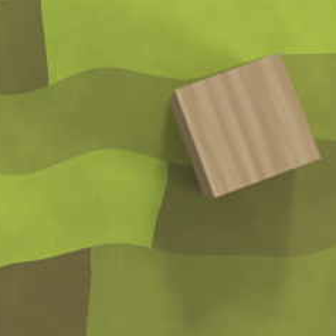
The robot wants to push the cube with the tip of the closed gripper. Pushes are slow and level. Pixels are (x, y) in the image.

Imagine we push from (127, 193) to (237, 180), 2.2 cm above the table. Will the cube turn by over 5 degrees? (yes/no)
yes
